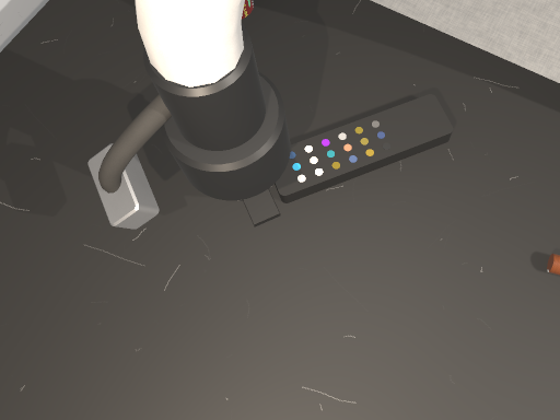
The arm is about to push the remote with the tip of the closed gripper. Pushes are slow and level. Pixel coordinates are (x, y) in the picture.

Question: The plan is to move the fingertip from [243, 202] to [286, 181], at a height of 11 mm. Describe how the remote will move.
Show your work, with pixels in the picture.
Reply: In the picture, it goes mostly right.
The center of mass is at [360, 147].
The push's line passes through the center of mass.
Pushing right, through the center of mass, slides it with almost no turn.
Answer: It slides along with almost no turn.
